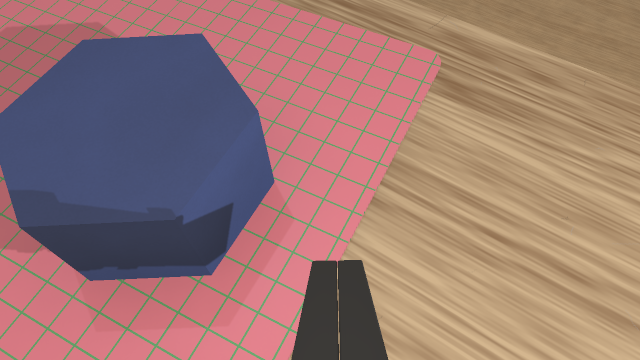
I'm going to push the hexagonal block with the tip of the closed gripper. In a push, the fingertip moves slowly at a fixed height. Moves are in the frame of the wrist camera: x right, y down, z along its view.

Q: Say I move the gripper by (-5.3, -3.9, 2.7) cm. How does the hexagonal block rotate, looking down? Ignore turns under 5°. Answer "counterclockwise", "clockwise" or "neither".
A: neither

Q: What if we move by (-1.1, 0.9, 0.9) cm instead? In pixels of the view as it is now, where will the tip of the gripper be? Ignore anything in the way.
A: (296, 318)

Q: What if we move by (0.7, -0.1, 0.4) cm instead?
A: (363, 287)

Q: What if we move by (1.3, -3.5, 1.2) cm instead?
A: (379, 166)

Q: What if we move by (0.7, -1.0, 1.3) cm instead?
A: (358, 249)

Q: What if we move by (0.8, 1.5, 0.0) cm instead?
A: (366, 352)

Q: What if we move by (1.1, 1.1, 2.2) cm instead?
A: (369, 313)
